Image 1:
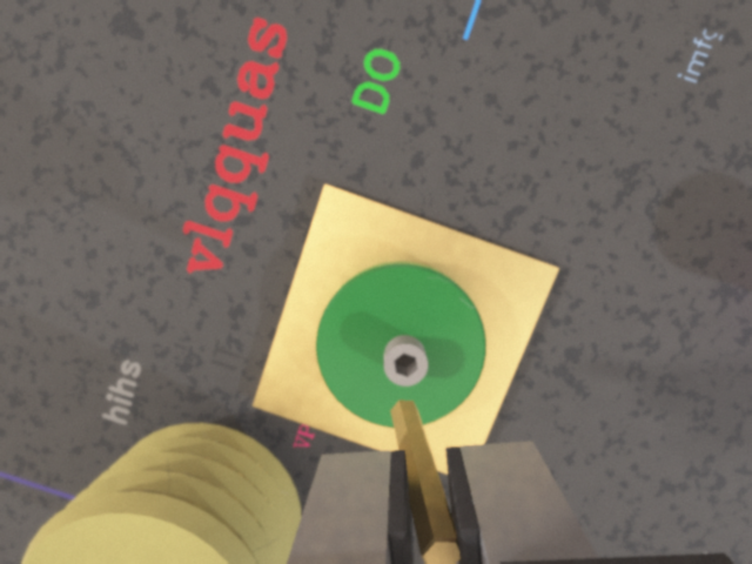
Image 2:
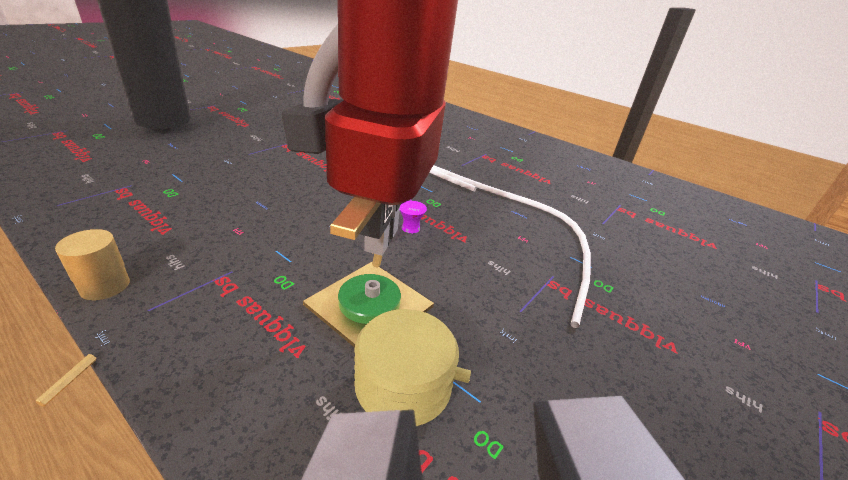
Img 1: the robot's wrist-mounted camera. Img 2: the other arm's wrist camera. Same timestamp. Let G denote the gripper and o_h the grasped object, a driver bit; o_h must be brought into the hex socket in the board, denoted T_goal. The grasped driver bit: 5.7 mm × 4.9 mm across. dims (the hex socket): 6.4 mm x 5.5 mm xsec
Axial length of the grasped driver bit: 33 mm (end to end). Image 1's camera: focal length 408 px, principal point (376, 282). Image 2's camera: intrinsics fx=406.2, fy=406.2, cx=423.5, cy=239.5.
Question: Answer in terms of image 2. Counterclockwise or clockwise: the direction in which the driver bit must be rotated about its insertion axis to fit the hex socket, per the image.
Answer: clockwise
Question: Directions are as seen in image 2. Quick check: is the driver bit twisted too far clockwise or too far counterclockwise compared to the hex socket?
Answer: counterclockwise
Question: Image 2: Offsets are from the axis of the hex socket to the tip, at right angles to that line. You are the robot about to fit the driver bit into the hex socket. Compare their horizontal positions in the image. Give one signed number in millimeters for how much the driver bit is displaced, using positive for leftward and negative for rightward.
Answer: -2 mm
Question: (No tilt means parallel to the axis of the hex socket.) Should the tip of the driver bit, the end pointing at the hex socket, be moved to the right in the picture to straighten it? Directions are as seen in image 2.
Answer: Yes
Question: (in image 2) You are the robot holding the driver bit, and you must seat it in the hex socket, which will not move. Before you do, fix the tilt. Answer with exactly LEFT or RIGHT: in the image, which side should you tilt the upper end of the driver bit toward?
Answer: LEFT
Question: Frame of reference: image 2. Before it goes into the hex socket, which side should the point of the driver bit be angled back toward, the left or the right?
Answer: It should be angled back toward the right.
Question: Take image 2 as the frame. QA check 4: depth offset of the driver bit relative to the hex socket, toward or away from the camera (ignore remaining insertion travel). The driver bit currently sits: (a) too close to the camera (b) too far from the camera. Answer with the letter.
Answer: a
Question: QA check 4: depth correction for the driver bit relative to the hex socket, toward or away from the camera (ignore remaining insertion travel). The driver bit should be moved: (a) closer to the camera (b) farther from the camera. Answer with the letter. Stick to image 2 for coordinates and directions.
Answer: b
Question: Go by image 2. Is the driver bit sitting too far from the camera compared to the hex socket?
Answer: No
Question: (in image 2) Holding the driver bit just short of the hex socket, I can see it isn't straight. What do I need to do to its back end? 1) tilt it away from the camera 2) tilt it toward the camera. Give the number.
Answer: 2
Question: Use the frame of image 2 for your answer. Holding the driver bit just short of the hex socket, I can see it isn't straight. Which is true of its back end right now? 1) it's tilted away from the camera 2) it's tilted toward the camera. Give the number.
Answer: 1
